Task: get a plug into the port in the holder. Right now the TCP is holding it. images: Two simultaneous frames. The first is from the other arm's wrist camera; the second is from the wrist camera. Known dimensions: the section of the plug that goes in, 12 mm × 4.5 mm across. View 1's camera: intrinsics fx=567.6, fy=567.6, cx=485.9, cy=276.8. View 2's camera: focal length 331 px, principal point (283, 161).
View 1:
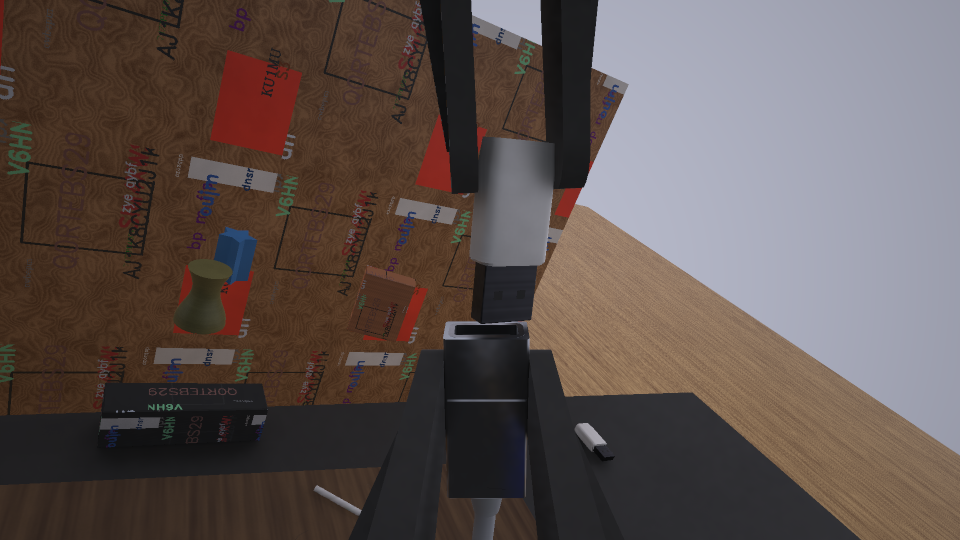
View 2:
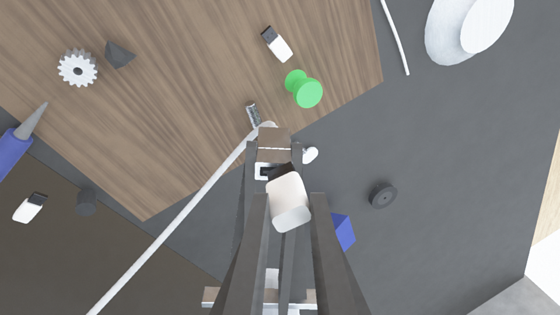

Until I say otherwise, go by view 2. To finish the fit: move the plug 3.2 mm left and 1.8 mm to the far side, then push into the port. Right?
Not yet. Tilt the plug's back end 5 degrees left and 4 degrees to the far side, pivoting on its leading end. Turn it 28 degrees clockwise, as seen from its back end. Then make that move, and guide it straight in.
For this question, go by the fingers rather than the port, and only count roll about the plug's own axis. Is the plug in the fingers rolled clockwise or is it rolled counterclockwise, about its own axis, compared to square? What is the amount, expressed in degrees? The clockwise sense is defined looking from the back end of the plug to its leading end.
counterclockwise, 24 degrees
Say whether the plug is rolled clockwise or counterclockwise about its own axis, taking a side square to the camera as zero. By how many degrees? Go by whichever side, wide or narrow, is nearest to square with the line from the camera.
counterclockwise, 14 degrees
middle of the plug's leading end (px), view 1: (501, 319)
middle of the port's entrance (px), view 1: (486, 330)
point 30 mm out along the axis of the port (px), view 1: (486, 180)
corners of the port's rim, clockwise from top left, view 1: (455, 325), (517, 325), (518, 335), (454, 335)
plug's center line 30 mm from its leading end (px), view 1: (516, 170)
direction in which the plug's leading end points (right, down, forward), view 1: [-0.09, 0.97, 0.22]
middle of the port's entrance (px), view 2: (273, 171)
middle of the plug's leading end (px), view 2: (280, 170)
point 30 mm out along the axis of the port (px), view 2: (273, 215)
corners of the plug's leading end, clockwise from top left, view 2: (266, 172), (290, 160), (294, 168), (270, 179)
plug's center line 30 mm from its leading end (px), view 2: (289, 209)
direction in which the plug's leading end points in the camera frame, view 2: [-0.12, -0.46, 0.88]
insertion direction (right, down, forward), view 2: [-0.02, -0.53, 0.85]
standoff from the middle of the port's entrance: 1.6 mm
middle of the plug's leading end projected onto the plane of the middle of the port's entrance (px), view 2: (280, 168)
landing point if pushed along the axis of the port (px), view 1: (501, 326)
